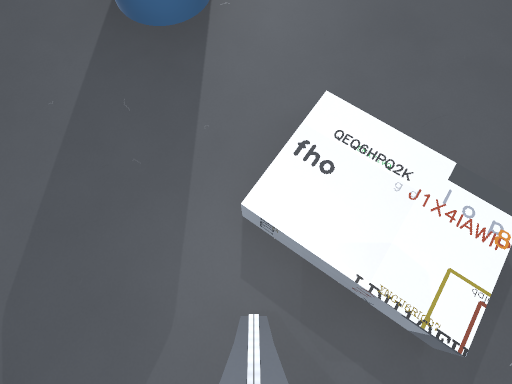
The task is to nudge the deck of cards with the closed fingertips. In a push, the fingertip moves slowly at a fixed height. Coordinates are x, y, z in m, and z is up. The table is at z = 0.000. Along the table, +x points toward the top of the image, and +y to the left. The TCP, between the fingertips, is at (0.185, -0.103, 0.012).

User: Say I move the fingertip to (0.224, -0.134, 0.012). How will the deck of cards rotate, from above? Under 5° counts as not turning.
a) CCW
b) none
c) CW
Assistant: c

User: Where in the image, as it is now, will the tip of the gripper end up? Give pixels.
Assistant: (341, 213)

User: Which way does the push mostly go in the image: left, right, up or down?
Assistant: up

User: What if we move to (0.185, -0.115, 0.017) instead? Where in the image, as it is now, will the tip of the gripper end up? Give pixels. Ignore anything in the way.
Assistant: (291, 337)
